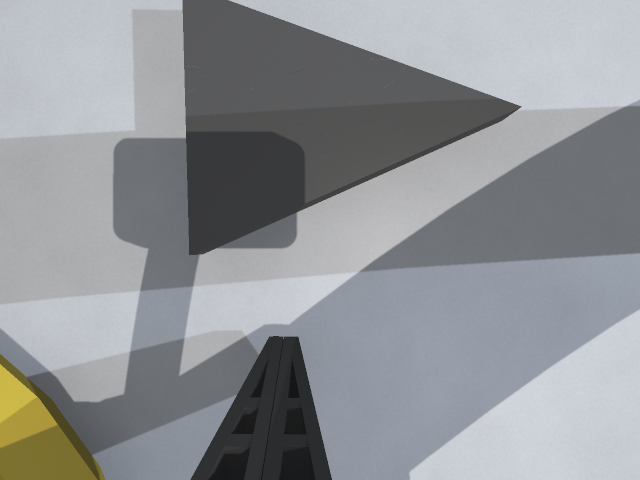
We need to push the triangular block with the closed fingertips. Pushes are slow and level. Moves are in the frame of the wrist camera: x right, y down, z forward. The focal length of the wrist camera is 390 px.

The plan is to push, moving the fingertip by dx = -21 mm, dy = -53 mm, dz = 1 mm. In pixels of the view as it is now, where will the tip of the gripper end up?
[212, 176]

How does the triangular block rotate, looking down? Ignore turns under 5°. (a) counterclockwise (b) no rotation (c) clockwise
c
